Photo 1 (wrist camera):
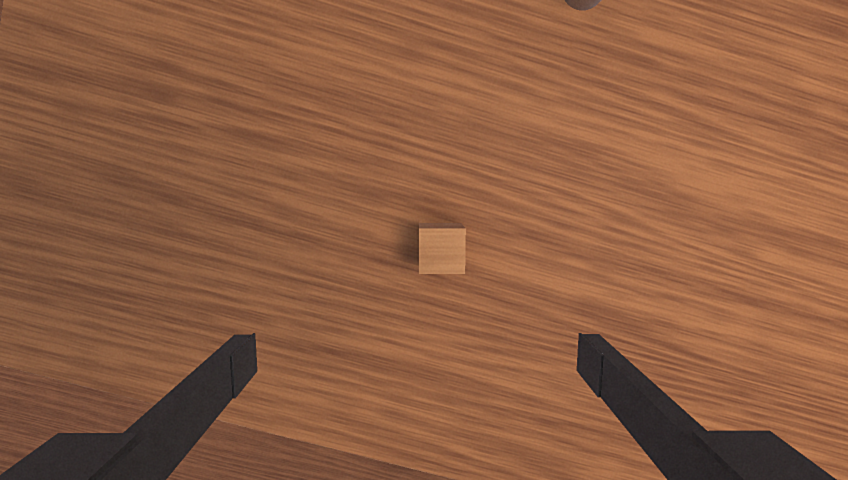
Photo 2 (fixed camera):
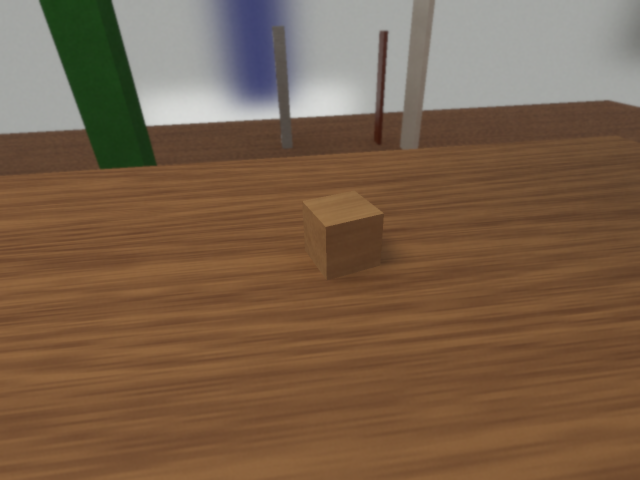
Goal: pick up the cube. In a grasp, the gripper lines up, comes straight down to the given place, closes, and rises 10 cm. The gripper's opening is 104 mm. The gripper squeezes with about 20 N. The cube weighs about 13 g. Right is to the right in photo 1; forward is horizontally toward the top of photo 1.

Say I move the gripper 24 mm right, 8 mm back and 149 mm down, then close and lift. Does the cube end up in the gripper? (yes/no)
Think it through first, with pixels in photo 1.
Open fingertips: (374, 273) and (532, 273)
Their height above the table: 7 mm
Way in: clear.
The fingers overlap it by 21 mm from their tips.
They only catch its edge, so the first finger pushes it aside.
Answer: no

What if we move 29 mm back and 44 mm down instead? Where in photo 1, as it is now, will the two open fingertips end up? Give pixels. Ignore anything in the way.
(297, 375) and (537, 375)

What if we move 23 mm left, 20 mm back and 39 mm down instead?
(238, 361) and (487, 360)
